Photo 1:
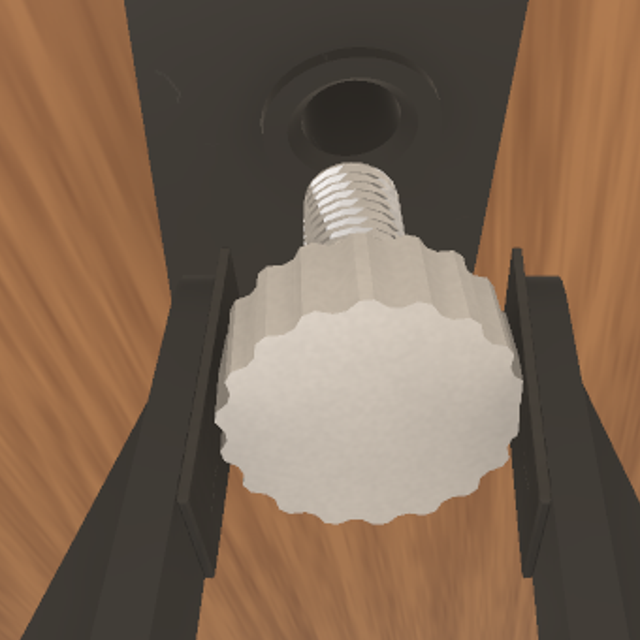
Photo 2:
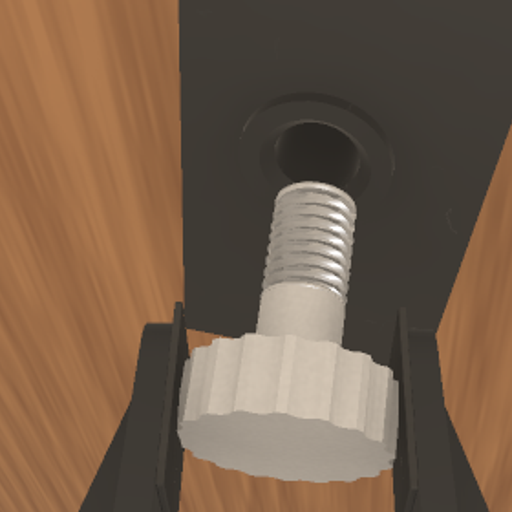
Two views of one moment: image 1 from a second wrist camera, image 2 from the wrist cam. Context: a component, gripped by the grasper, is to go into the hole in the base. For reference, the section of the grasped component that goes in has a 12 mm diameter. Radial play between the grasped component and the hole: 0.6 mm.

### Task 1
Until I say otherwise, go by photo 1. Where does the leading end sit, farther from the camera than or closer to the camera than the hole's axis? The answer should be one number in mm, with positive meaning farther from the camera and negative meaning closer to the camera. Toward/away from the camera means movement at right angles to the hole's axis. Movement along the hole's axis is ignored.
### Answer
2
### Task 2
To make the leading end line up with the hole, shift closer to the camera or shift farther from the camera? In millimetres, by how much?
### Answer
closer, 2 mm
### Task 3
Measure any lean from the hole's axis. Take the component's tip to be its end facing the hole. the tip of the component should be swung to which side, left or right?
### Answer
left
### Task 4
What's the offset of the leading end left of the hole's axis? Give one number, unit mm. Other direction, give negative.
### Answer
2
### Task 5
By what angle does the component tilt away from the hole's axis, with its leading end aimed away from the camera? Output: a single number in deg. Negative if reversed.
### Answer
14
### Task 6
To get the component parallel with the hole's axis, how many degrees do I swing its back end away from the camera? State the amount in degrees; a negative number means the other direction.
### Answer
14
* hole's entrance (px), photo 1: (353, 129)
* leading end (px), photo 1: (350, 200)
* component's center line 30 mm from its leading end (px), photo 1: (368, 366)
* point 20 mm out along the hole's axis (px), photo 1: (376, 244)
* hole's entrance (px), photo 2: (314, 166)
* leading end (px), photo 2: (316, 203)
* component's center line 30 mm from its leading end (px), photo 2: (291, 398)
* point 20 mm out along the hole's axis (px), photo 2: (291, 262)
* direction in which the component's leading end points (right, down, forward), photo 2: [0.10, -0.93, 0.35]
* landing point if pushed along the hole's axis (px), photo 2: (327, 155)
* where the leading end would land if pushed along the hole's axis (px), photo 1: (340, 144)
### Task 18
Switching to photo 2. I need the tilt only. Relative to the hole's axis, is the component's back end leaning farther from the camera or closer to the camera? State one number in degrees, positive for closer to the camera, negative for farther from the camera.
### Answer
-13
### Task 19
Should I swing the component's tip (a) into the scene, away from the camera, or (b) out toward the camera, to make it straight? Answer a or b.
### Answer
a
